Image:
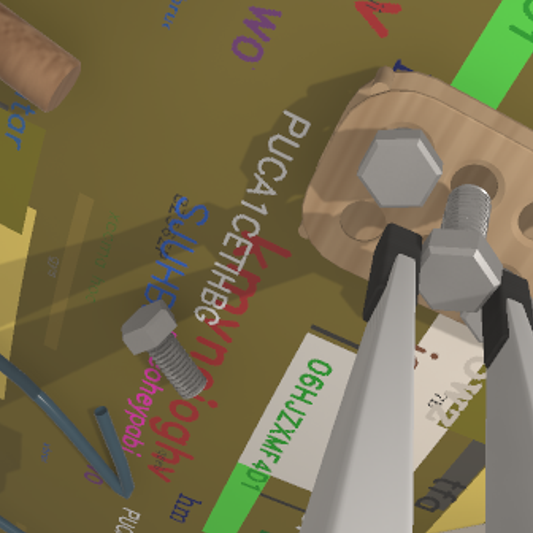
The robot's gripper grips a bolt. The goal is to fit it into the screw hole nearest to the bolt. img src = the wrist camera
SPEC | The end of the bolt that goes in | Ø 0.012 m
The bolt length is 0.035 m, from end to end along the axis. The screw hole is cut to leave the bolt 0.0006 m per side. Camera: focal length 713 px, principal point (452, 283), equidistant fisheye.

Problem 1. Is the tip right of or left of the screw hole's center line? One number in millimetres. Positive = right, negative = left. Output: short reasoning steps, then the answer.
Tip at (469, 202), screw hole at (474, 187)
Gap along the axis ≈ 7.1 mm
Pushed straight in, it lands at (469, 190)
Its miss has a component of 5.1 px left
Scale that way ≈ 3.64 px/mm
Offset = 5.1 / 3.64 = 1.4 mm
Answer: -1.4

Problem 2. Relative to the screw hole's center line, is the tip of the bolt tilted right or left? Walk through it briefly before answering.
Tip at (469, 202)
30 mm back along its center line: (455, 271)
If it were straight, that would be at (472, 259)
The difference has a component of 17.9 px left
At about 4.33 px/mm, that's 17.9 / 4.33 = 4.1 mm
Its back end leans asin(4.1 / 30) = 8° that way, so its tip points right
Answer: right

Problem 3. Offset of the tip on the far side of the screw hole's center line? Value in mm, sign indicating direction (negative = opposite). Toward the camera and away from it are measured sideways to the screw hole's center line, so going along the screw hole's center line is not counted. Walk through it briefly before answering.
Tip at (469, 202), screw hole at (474, 187)
Gap along the axis ≈ 7.1 mm
Pushed straight in, it lands at (469, 190)
Its miss has a component of 2.5 px away from the camera
Scale that way ≈ 3.29 px/mm
Offset = 2.5 / 3.29 = 0.8 mm
Answer: 0.8

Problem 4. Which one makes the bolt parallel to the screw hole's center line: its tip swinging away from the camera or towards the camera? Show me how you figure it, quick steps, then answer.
If it were straight, the bolt would be seen about 26° from end-on
It's seen about 33° from end-on
Its back end leans 33 - 26 = 7° away from the camera, so its tip points towards the camera
Answer: away
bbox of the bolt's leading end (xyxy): [448, 183, 491, 219]
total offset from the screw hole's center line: 1.6 mm
